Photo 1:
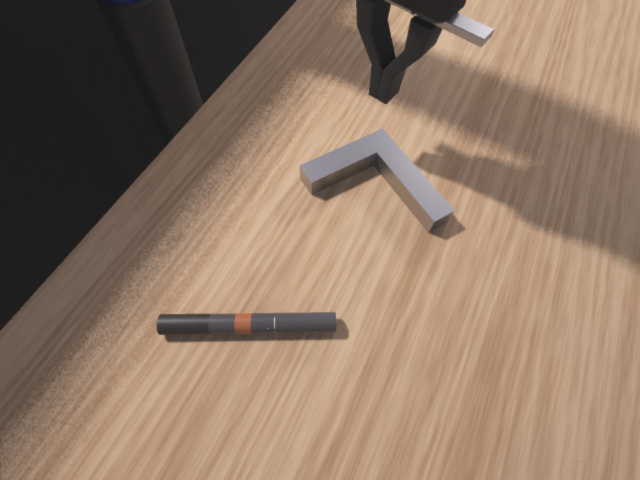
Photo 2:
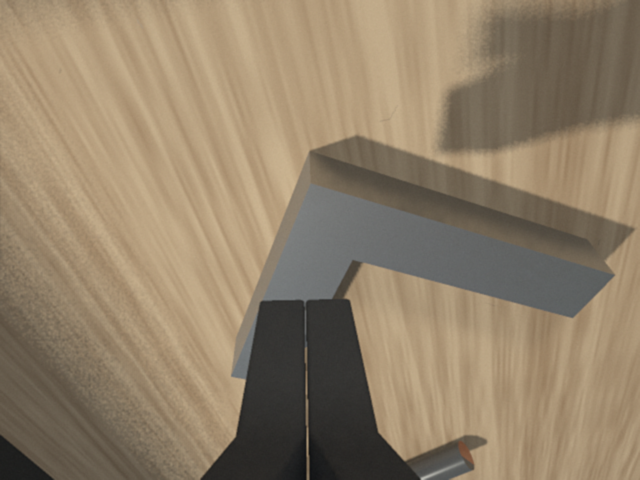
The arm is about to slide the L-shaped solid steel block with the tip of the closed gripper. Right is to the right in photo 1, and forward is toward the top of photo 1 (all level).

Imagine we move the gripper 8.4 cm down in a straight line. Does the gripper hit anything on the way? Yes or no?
Yes
